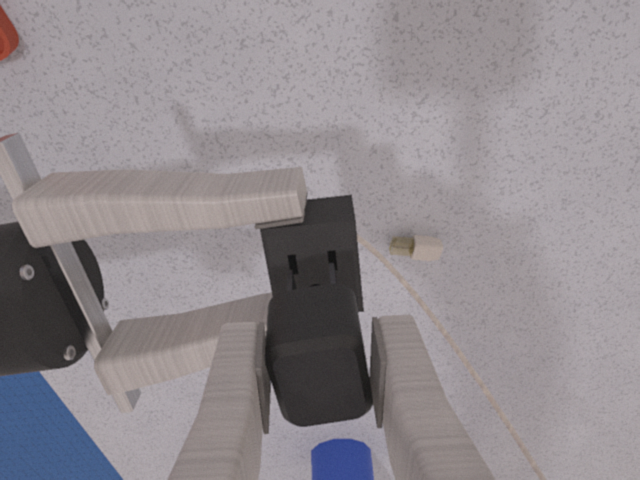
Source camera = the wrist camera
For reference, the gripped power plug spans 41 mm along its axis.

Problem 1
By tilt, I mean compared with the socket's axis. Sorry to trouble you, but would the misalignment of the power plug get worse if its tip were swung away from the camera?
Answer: No

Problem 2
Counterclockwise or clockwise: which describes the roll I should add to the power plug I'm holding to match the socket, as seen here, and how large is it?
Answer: Clockwise, 4°.

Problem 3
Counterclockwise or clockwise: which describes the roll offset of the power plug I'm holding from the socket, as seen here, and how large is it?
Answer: Counterclockwise, 4°.

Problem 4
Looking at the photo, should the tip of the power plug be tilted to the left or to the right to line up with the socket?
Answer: To the right.

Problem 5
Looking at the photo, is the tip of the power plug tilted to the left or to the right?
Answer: To the left.
